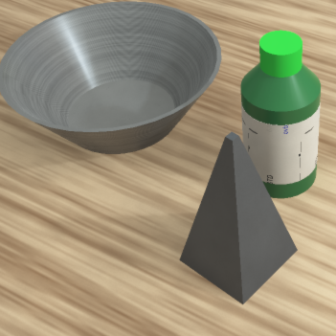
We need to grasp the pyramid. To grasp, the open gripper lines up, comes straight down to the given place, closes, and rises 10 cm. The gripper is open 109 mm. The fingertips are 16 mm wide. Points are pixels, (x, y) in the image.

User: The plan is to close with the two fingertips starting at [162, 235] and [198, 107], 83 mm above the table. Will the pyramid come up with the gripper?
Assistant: No.
